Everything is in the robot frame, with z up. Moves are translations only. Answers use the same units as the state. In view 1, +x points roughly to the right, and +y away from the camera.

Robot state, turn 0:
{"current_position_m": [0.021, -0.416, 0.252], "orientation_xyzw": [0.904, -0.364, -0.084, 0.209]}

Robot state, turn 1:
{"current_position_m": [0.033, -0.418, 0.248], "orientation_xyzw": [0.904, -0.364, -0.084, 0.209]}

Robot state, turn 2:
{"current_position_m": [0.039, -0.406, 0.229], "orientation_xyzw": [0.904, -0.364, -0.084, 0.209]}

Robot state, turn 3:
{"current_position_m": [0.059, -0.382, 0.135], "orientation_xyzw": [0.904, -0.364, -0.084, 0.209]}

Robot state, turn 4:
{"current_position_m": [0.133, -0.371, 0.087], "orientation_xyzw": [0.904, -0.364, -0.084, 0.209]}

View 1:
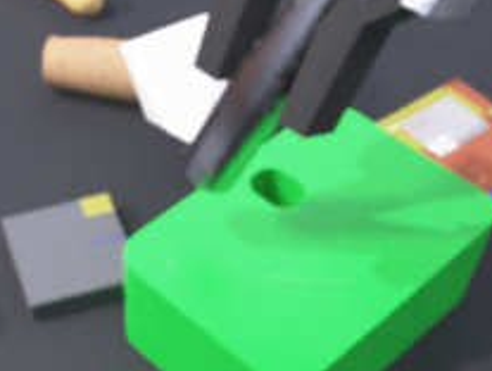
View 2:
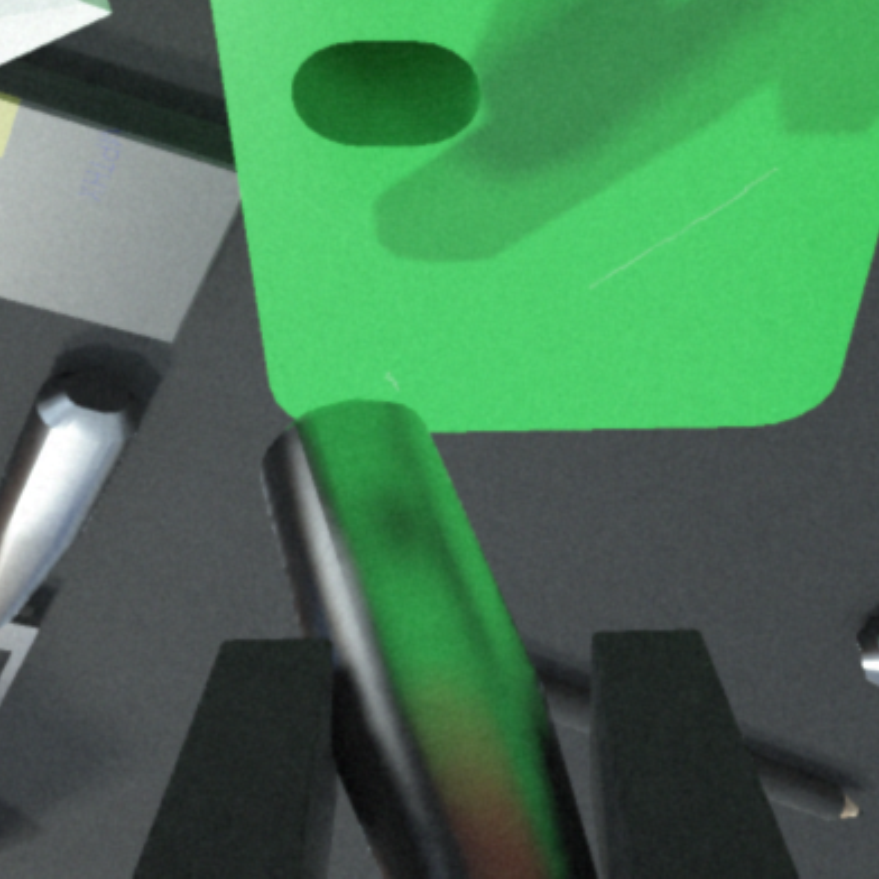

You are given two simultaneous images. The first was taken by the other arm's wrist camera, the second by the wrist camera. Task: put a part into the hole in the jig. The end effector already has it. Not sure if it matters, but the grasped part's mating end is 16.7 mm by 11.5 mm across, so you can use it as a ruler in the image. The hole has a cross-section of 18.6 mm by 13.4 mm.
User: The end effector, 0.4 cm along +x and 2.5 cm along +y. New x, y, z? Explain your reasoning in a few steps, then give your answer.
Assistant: Now at [0.133, -0.371, 0.087]
Move by [0.004, 0.025, 0.000]
x: 0.133 + 0.004 = 0.137
y: -0.371 + 0.025 = -0.346
z: 0.087 + 0.000 = 0.087
Final answer: [0.137, -0.346, 0.087]
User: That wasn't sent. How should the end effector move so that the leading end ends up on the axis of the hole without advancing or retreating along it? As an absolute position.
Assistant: [0.156, -0.355, 0.087]
